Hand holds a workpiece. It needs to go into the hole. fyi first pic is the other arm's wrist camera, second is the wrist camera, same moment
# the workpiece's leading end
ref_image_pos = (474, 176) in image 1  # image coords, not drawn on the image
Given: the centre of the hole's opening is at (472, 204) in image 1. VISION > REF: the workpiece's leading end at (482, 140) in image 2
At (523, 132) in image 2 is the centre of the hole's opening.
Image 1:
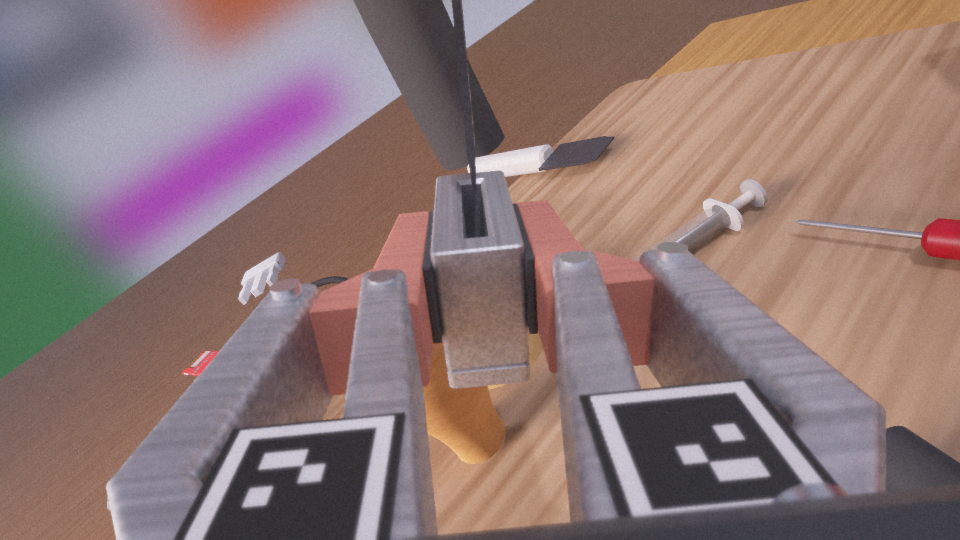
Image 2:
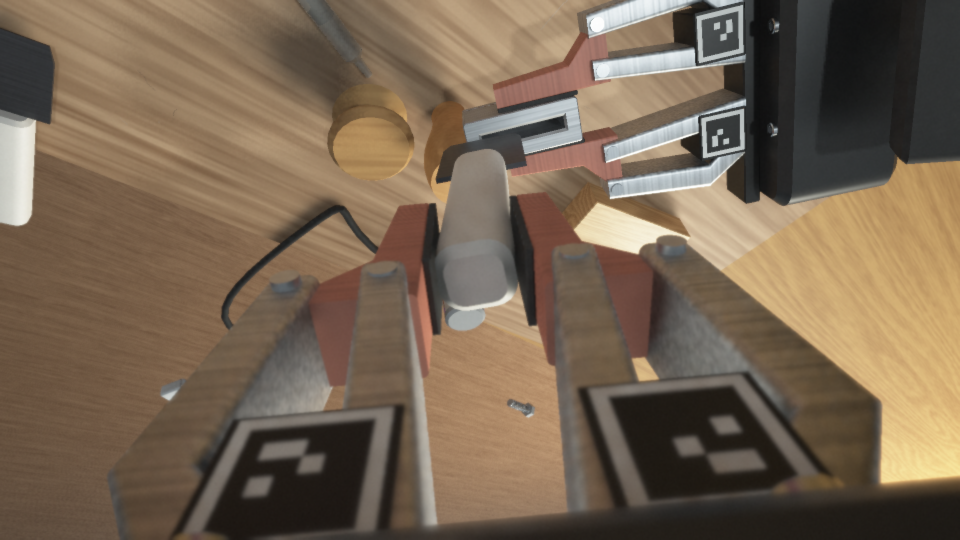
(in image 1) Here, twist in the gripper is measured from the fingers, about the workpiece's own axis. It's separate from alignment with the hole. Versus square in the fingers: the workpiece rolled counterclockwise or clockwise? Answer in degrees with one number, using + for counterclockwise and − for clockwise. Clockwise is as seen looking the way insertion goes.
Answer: 7
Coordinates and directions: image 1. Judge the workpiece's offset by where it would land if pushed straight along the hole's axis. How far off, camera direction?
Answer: 15 mm too far from the camera.
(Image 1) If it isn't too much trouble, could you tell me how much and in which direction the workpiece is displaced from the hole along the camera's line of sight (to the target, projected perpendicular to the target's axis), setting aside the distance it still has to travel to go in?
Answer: 15 mm away from the camera
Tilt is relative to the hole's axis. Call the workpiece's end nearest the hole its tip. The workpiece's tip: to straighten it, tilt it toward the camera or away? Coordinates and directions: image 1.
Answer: Away, by 3°.
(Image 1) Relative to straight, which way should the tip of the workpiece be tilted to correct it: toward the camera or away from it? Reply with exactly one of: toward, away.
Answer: away
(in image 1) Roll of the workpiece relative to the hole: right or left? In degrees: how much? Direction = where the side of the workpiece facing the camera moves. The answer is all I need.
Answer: 1° left
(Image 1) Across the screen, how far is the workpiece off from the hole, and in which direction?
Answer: 1 mm to the right
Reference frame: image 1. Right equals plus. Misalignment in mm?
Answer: 1 mm
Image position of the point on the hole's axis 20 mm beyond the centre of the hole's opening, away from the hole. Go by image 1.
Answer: (463, 105)
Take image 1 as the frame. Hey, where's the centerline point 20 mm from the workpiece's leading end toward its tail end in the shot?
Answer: (465, 85)
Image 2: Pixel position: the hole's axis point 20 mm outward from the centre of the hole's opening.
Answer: (530, 145)
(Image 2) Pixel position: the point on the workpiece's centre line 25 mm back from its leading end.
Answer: (481, 158)
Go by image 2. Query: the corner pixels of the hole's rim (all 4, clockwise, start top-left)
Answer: (481, 136), (563, 116), (565, 128), (484, 148)
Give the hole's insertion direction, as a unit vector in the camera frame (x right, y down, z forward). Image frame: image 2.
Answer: [-0.04, -0.44, 0.90]
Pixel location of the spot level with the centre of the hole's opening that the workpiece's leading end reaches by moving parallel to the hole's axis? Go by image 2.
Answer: (482, 139)
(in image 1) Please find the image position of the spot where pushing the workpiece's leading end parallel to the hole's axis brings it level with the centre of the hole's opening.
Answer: (474, 180)
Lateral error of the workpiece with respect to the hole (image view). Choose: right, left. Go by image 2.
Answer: Left
